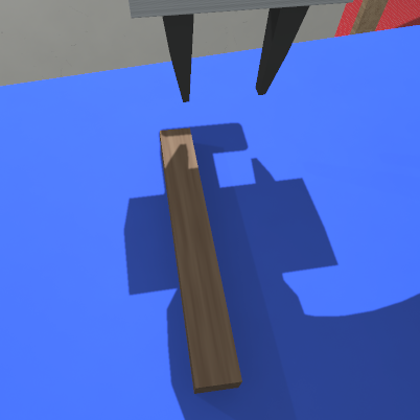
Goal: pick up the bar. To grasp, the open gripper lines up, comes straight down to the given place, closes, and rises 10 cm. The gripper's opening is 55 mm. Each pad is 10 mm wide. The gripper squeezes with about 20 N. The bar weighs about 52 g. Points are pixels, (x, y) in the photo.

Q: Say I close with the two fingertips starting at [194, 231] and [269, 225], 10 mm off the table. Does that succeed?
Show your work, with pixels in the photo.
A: Way in: a finger hits the bar at [190, 232].
Answer: No.
